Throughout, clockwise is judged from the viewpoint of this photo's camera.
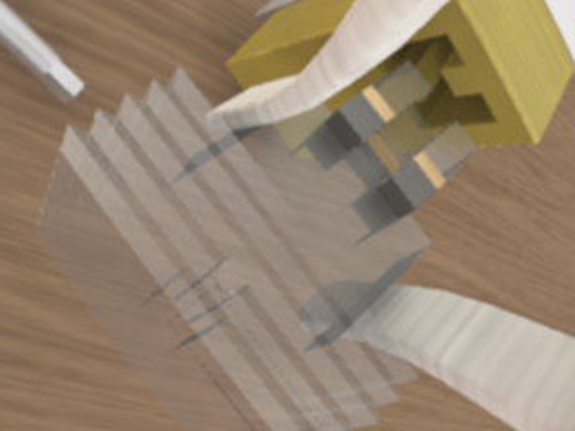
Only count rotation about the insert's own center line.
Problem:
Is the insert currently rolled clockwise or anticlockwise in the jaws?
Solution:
anticlockwise
